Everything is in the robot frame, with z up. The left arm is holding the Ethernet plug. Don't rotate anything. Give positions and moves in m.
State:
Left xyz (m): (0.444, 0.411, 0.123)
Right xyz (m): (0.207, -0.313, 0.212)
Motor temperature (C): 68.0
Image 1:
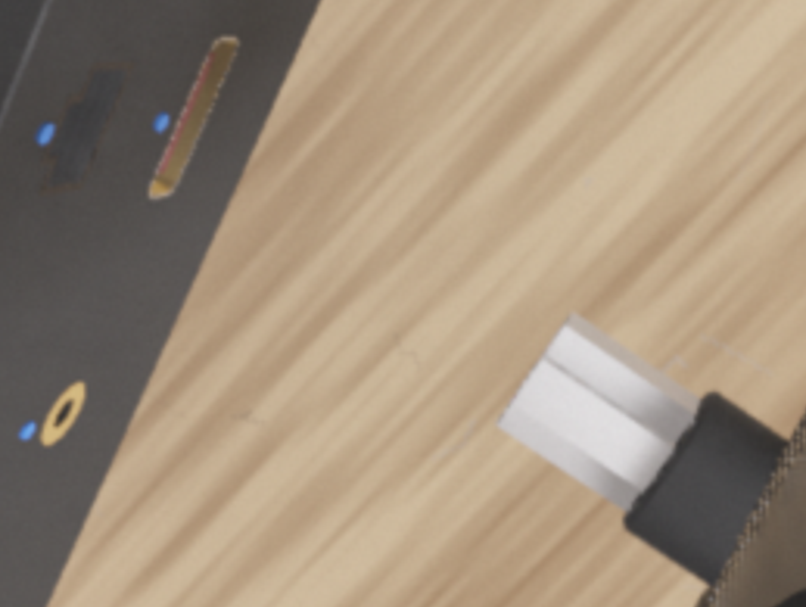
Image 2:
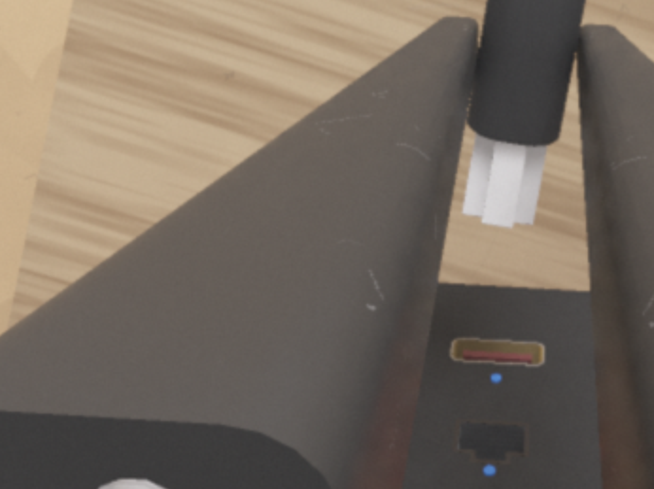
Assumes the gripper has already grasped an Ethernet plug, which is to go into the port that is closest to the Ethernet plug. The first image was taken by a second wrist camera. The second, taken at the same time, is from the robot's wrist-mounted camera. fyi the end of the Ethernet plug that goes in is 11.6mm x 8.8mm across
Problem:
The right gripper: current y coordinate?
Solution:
-0.313
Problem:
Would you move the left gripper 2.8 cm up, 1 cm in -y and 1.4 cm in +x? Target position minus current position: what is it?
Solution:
(0.014, -0.010, 0.028)
